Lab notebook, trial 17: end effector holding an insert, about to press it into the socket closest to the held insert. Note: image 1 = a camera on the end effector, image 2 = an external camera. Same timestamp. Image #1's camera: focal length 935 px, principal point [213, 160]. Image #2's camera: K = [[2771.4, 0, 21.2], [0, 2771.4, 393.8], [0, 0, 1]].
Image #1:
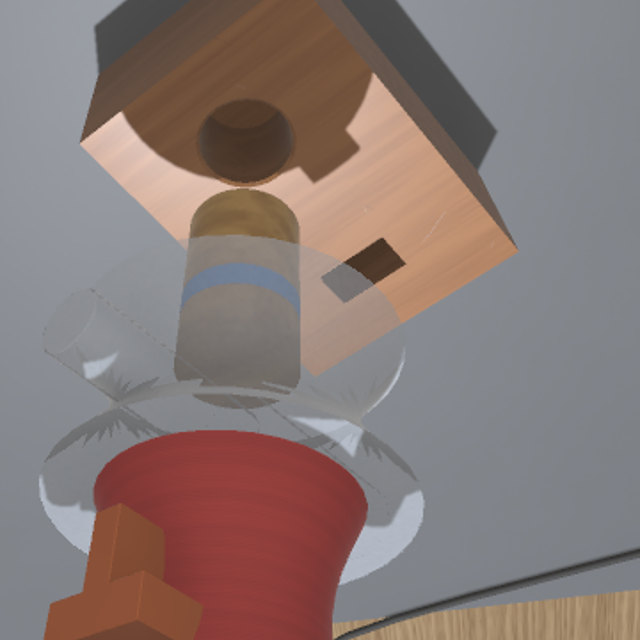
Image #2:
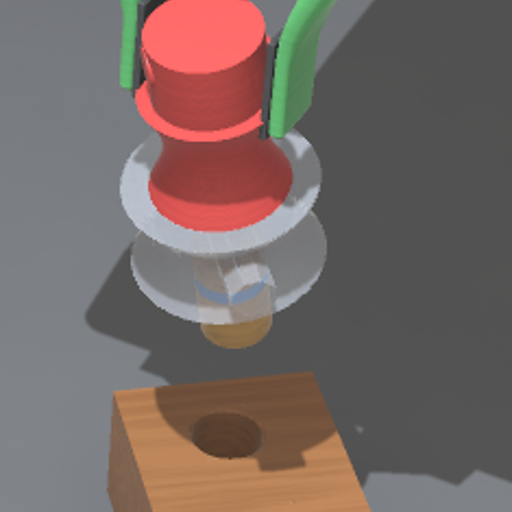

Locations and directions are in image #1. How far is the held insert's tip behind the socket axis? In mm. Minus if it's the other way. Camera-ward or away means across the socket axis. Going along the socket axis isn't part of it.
-2.0
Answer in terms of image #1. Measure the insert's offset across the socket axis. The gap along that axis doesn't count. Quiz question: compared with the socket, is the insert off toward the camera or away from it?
Toward it
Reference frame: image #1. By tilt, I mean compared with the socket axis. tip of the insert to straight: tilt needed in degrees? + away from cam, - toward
+11.9°
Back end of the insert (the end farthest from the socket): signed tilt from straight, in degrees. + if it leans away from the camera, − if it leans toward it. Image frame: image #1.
11.9°
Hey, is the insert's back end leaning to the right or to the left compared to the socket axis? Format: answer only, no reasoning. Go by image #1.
Left
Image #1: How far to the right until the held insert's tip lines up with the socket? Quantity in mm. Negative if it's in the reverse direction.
+1.0
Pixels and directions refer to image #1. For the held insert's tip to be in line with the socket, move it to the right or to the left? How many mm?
Right, 1.0 mm
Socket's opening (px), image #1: [246, 143]
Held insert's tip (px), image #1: [245, 226]
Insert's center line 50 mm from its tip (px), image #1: [225, 569]
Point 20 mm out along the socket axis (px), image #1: [250, 203]
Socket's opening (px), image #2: [227, 433]
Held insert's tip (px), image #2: [236, 323]
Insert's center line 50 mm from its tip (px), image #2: [217, 156]
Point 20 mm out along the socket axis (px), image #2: [234, 363]
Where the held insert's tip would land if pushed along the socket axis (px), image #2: [226, 427]
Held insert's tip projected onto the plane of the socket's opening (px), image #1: [239, 134]
